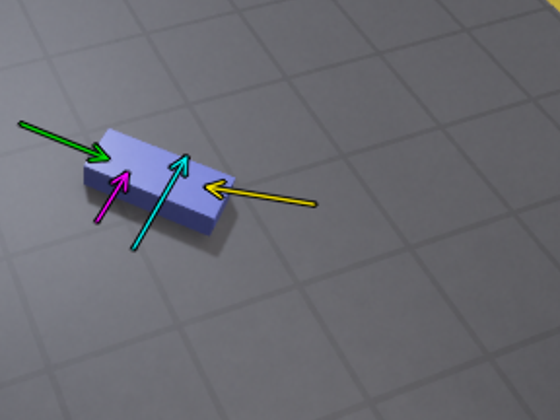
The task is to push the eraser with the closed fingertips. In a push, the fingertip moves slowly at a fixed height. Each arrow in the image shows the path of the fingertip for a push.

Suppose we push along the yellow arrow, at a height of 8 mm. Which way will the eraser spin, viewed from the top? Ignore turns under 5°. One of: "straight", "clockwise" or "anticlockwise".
straight
